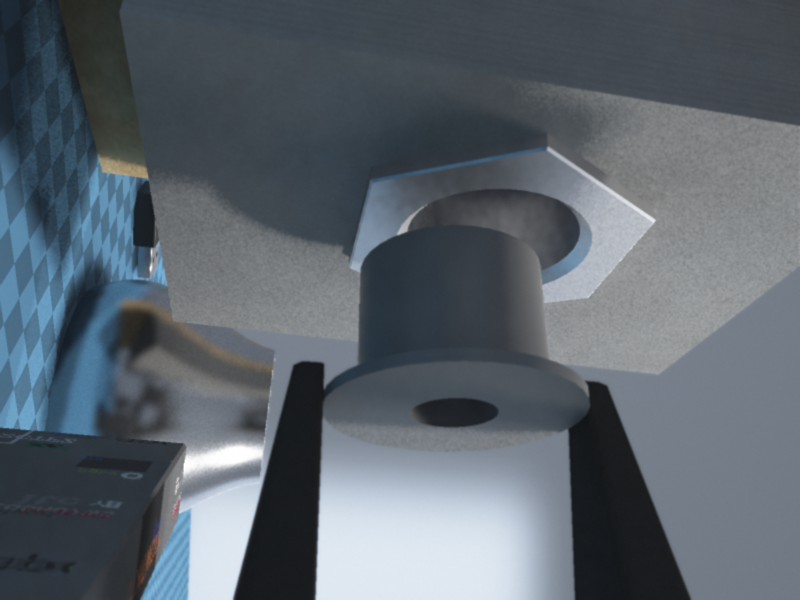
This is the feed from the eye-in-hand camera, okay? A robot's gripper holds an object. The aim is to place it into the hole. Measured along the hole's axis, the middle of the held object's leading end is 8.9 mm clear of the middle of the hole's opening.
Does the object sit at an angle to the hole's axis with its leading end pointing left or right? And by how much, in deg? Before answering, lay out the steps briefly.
Leading end at (449, 274)
20 mm back along its center line: (453, 380)
If it were straight, that would be at (449, 379)
The difference has a component of 4.0 px right
At about 6.08 px/mm, that's 4.0 / 6.08 = 0.7 mm
Its back end leans asin(0.7 / 20) = 2° that way, so its leading end points left
So: Left, 2 degrees

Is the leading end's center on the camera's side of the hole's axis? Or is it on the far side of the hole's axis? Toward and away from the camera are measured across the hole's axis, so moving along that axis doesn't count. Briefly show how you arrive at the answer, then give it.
Leading end at (449, 274), hole at (492, 246)
Gap along the axis ≈ 8.9 mm
Pushed straight in, it lands at (449, 232)
Its miss has a component of 15.5 px towards the camera
Scale that way ≈ 2.92 px/mm
Offset = 15.5 / 2.92 = 5.3 mm
So: Camera's side

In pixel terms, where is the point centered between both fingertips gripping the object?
(451, 378)

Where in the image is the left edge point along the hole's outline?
(406, 248)

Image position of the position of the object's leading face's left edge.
(361, 278)

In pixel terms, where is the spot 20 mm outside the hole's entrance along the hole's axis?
(495, 343)

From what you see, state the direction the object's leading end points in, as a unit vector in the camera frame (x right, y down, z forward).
[0.00, -0.89, 0.46]

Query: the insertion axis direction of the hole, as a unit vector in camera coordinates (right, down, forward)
[0.03, -0.89, 0.46]

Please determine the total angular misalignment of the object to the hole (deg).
2 degrees
